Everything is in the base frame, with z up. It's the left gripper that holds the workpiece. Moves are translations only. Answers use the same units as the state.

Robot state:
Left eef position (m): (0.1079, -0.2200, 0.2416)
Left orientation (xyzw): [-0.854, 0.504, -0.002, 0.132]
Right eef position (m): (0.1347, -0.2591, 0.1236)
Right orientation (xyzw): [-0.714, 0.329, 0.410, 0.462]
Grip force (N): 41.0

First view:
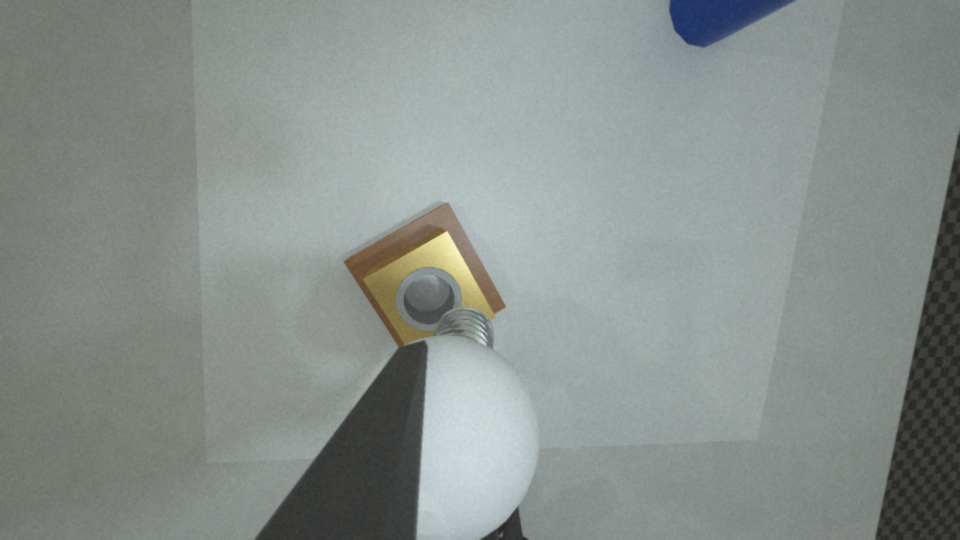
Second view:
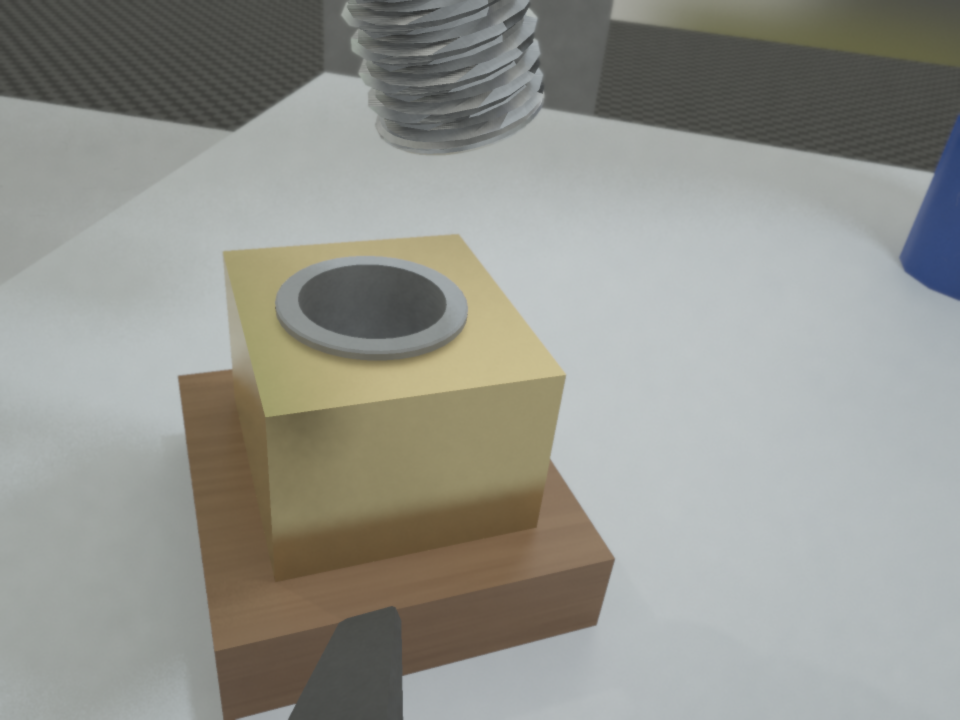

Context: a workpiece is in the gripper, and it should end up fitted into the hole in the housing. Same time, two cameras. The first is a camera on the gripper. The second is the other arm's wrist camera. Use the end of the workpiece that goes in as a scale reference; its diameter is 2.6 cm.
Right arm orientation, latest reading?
[-0.714, 0.329, 0.410, 0.462]
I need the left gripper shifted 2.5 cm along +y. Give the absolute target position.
(0.1079, -0.1950, 0.2416)
